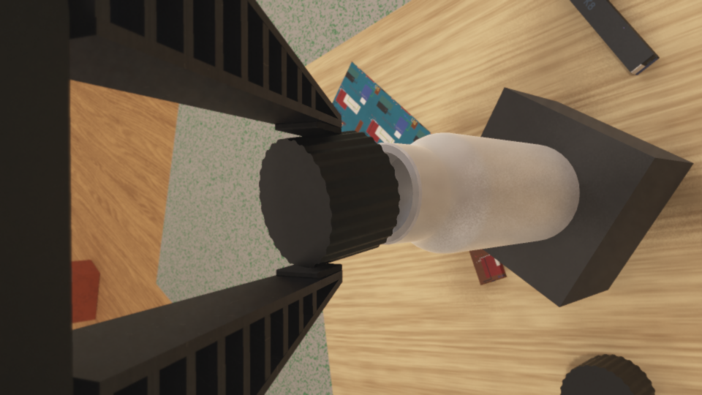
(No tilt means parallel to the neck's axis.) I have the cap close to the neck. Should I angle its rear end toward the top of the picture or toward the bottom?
Top

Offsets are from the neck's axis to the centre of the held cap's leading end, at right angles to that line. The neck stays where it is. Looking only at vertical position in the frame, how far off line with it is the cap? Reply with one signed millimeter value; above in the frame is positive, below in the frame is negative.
+1 mm

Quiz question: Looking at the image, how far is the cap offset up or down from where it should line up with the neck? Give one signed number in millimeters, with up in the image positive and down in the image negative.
+1 mm

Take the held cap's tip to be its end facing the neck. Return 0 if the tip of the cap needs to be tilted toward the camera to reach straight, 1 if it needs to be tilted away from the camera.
1

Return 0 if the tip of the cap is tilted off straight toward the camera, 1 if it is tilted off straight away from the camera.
0

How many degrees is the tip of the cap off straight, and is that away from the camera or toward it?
4°, toward the camera
